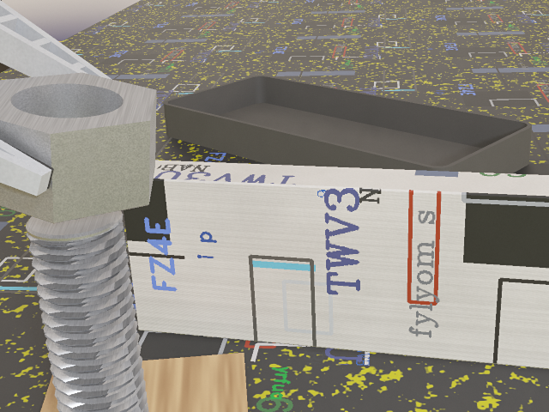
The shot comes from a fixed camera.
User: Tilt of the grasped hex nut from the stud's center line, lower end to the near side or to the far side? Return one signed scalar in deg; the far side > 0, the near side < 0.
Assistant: +4.8
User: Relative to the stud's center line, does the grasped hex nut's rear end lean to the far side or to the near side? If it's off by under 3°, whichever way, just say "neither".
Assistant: near side
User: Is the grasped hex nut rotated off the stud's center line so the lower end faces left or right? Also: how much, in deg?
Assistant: 6.2° left
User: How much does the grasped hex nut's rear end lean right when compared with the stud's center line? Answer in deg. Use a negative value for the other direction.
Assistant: +6.2
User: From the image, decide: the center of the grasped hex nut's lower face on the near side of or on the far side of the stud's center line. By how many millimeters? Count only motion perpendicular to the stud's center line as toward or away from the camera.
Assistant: 2.1 mm to the near side
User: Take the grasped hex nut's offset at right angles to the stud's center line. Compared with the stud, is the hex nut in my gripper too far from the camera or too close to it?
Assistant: It's too close to the camera.
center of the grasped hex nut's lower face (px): (70, 182)
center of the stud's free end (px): (73, 216)
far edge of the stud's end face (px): (71, 201)
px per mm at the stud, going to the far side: 1.5
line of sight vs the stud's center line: 68.4°
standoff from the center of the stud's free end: 9.6 mm
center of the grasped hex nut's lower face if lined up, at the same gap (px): (68, 179)
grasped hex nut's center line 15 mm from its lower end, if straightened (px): (61, 121)
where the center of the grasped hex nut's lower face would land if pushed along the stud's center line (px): (76, 219)
